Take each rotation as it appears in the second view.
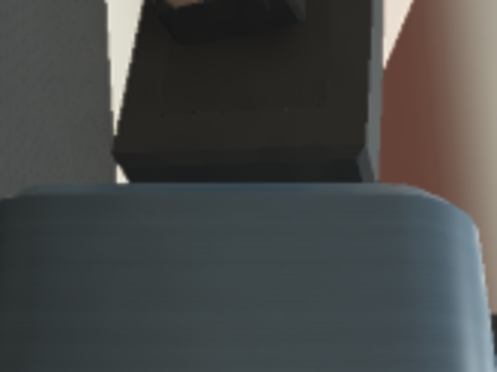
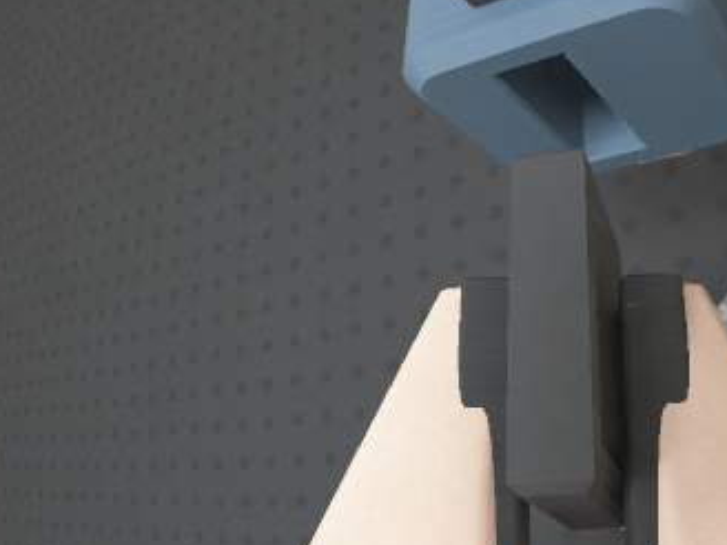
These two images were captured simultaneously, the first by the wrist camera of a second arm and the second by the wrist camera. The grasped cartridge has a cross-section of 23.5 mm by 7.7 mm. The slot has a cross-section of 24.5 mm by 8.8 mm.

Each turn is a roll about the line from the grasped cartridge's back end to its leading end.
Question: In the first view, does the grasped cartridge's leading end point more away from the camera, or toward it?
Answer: toward

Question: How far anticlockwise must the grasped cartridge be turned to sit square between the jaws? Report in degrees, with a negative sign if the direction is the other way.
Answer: -12

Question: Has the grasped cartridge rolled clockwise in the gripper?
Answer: no
